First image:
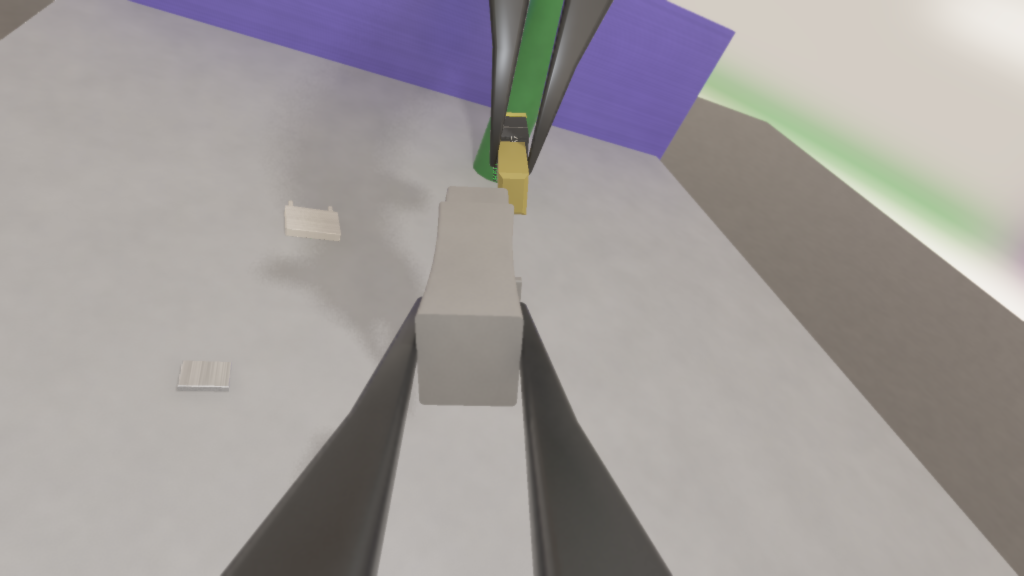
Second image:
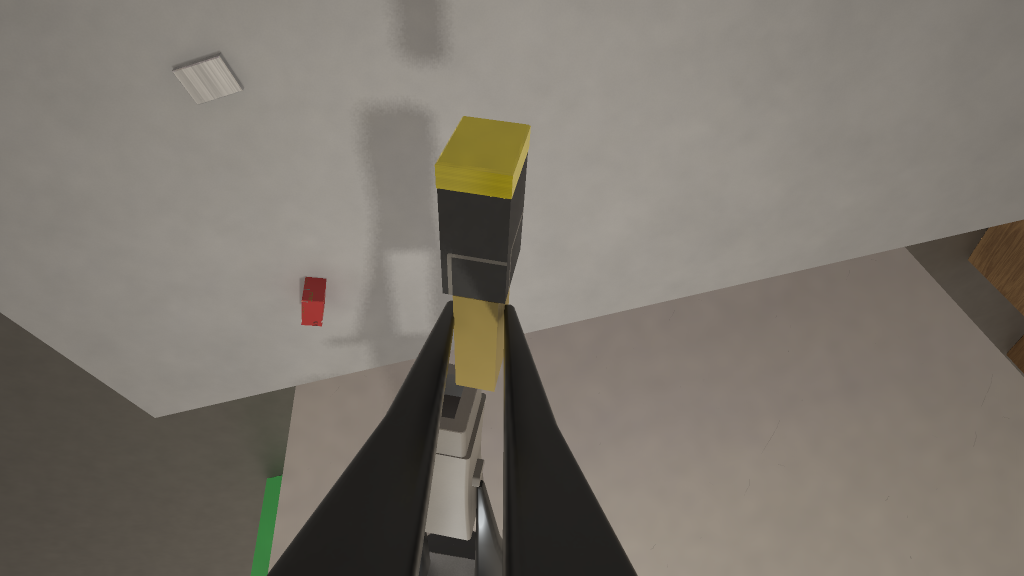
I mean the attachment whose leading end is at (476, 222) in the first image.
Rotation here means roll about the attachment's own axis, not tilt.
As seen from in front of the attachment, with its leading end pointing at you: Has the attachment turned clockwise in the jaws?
yes

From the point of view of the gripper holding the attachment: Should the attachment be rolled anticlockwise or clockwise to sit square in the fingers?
clockwise

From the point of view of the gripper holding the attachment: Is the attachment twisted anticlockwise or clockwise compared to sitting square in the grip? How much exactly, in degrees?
2 degrees anticlockwise
